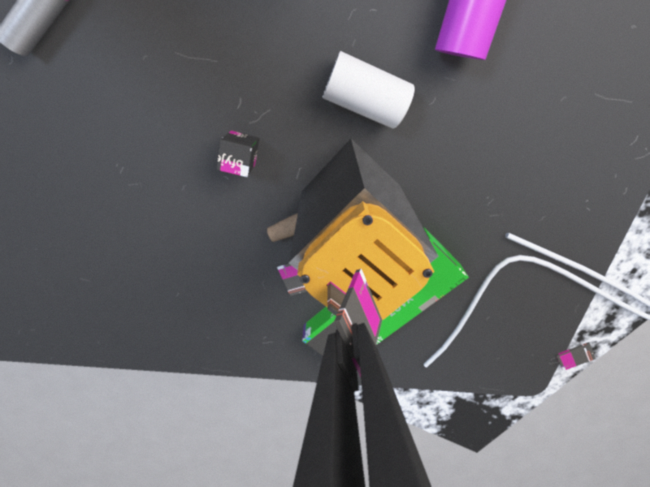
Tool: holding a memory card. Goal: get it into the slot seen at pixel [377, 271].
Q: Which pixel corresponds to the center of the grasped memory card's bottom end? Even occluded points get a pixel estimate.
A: x=369, y=295
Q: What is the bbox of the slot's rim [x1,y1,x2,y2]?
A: [356, 253, 398, 288]
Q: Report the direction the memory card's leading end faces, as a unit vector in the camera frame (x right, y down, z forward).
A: [0.28, -0.44, 0.85]
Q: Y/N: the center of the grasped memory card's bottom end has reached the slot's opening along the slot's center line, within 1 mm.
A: No
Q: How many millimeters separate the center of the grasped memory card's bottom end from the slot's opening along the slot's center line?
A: 30 mm
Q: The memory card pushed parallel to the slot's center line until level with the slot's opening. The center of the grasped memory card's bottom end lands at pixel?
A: x=362, y=256
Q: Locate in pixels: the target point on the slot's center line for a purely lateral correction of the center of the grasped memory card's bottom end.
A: x=386, y=311
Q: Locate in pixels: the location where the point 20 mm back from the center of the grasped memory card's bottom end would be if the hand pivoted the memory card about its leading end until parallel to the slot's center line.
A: x=375, y=329
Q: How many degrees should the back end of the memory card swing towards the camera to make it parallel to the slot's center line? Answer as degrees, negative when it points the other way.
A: -4
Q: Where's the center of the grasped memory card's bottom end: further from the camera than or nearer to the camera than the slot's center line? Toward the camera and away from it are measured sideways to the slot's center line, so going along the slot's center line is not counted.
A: Nearer
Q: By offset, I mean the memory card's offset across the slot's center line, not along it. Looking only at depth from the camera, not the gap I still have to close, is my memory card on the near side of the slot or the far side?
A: It's on the near side.
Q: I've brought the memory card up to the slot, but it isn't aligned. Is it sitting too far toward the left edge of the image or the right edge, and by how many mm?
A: The left edge, 5 mm
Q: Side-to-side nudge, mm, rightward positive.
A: 5 mm
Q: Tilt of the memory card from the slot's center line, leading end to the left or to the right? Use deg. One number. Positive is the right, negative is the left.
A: 16
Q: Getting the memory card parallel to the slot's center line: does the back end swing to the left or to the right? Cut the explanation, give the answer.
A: Right
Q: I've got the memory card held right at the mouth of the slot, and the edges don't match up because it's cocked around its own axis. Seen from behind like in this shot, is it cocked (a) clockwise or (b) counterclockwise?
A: a
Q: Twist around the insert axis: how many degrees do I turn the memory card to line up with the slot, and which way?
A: 24°, counterclockwise
